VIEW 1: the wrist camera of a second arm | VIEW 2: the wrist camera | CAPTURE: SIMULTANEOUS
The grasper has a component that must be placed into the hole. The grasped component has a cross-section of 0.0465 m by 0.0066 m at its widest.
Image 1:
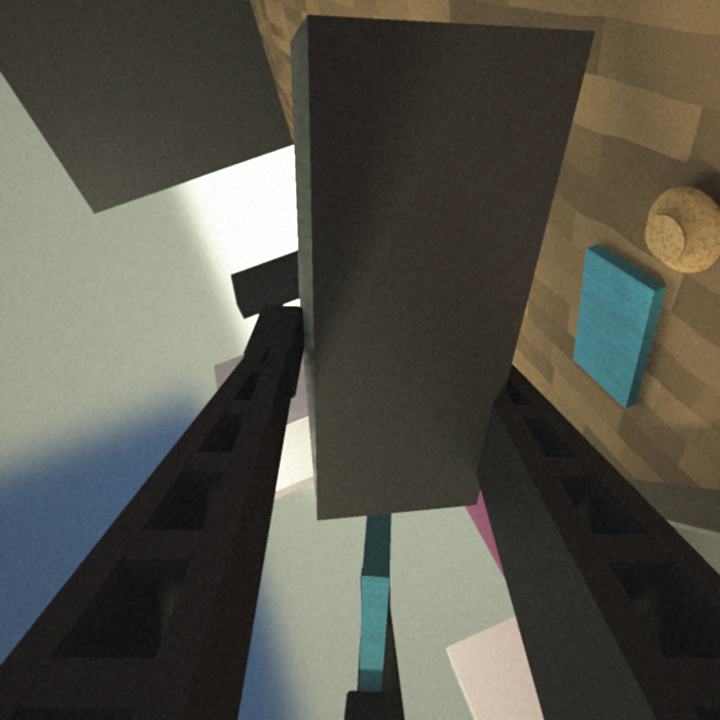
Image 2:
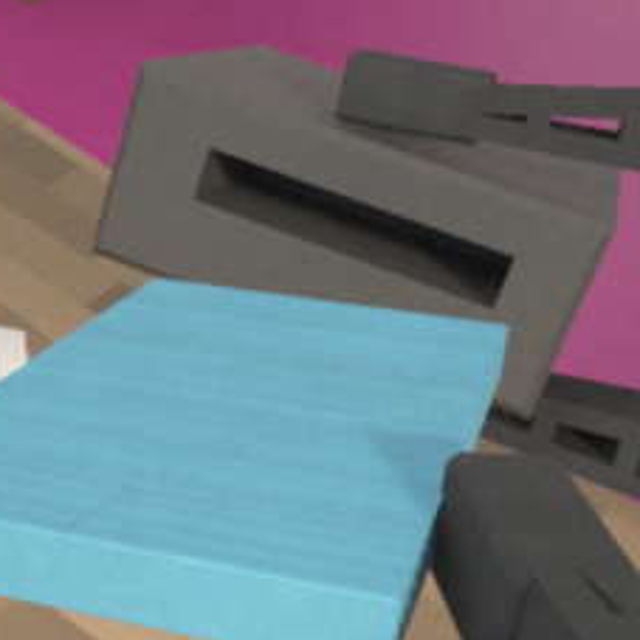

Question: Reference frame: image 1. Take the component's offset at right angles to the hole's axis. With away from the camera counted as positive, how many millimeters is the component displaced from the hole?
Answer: -3.3 mm
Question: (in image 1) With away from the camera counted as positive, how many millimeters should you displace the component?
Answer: 3.3 mm
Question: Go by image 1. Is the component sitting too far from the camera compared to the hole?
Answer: No
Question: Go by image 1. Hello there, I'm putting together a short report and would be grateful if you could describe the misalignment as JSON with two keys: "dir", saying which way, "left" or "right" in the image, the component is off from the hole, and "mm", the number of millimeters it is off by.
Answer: {"dir": "right", "mm": 7.8}
